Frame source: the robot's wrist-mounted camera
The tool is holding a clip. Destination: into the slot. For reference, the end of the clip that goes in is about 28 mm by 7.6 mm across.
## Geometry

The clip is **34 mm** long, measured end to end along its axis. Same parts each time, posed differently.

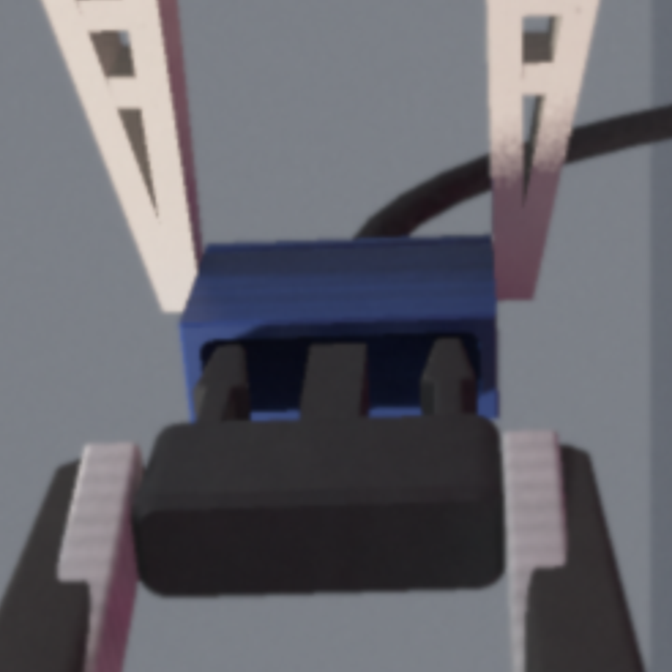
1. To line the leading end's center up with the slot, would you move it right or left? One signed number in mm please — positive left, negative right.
0
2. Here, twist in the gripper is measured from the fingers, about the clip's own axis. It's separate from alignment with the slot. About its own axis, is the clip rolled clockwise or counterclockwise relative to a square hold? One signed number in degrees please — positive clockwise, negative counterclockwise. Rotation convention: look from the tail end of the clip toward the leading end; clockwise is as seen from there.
0
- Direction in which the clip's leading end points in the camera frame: [0.00, -0.45, 0.89]

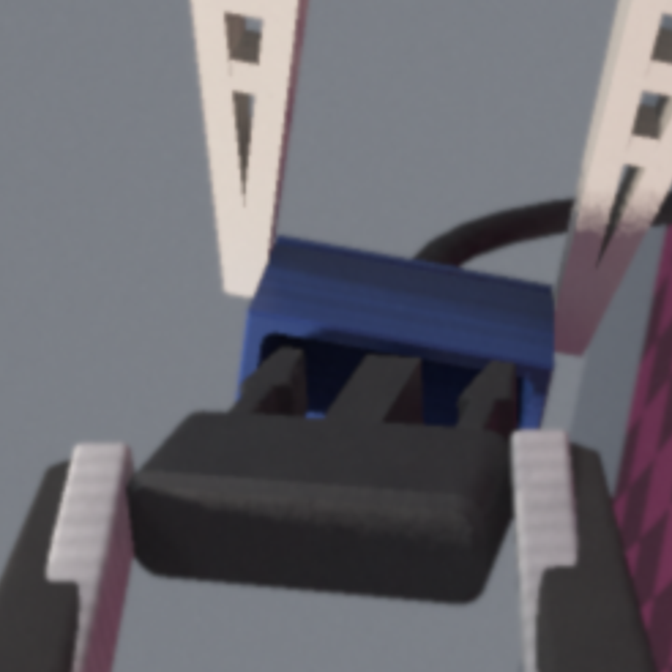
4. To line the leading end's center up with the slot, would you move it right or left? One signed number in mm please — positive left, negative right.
0
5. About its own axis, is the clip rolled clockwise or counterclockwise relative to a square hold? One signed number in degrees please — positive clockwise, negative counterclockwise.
0
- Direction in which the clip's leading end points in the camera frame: [0.22, -0.40, 0.89]

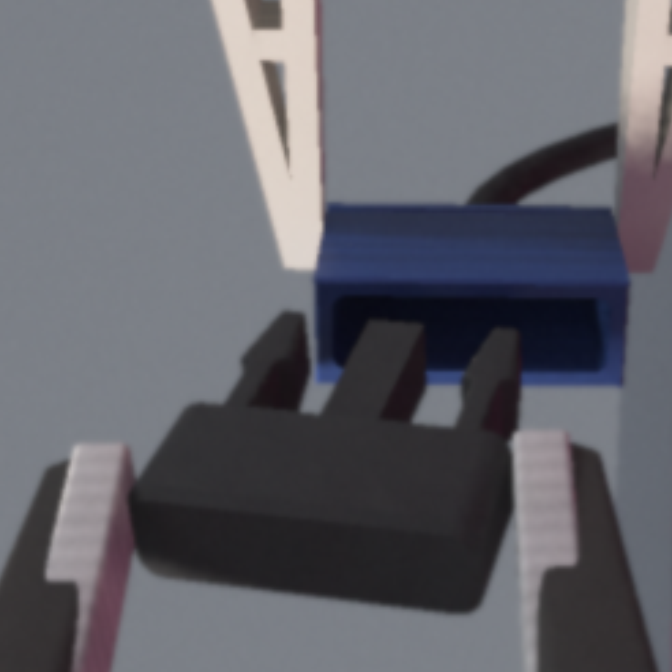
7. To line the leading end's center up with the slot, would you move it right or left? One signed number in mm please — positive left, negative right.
-7
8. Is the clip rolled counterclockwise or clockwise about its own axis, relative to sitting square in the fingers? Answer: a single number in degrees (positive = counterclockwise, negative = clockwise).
1
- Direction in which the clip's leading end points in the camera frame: [0.24, -0.55, 0.80]

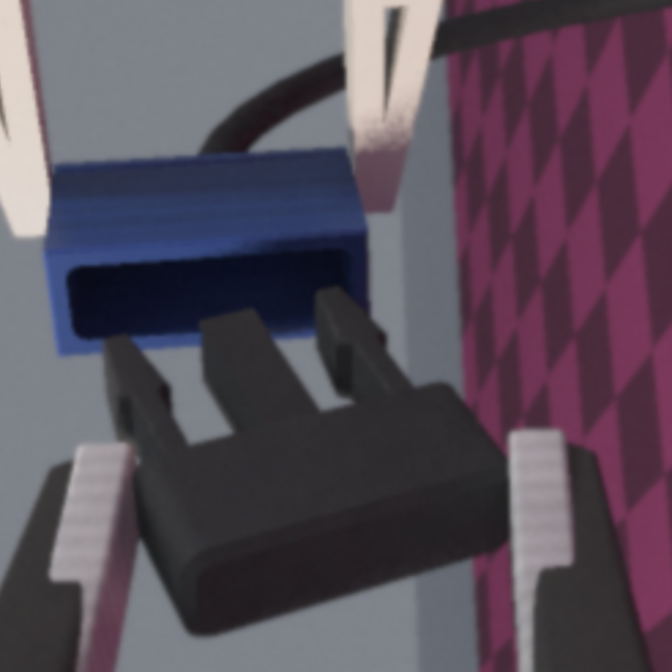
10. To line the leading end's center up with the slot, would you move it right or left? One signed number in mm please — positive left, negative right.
1
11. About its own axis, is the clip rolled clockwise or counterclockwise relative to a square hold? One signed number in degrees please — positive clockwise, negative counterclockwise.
6
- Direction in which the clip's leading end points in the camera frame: [-0.44, -0.58, 0.69]
